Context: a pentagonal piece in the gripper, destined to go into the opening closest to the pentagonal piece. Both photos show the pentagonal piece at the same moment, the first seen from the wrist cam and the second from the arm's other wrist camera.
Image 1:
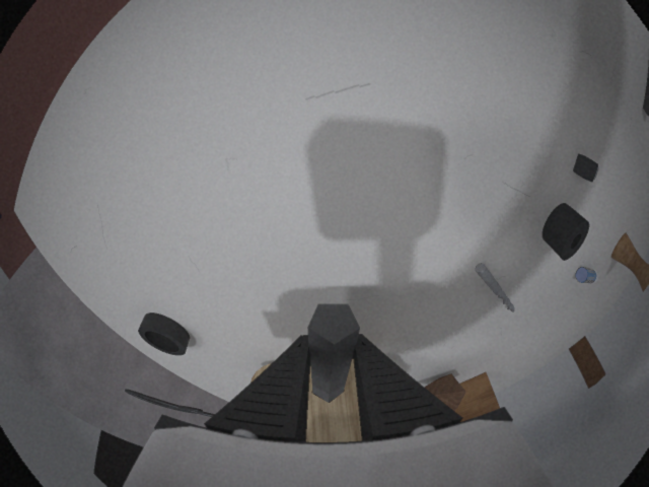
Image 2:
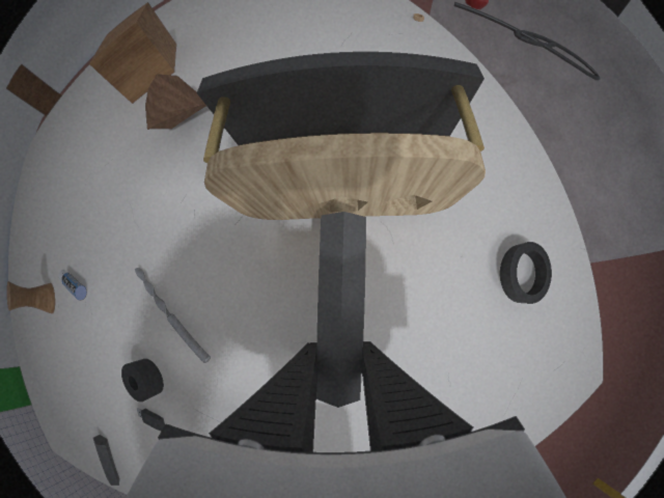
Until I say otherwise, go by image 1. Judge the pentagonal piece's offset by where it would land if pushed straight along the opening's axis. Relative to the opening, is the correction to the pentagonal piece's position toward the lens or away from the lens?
Away from the lens
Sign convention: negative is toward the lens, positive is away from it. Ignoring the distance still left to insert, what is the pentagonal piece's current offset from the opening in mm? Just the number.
-2.9
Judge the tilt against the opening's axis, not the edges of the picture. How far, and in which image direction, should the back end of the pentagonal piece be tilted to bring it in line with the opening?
3.2° to the left
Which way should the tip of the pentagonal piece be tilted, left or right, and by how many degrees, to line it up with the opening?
Right, 3.2 degrees
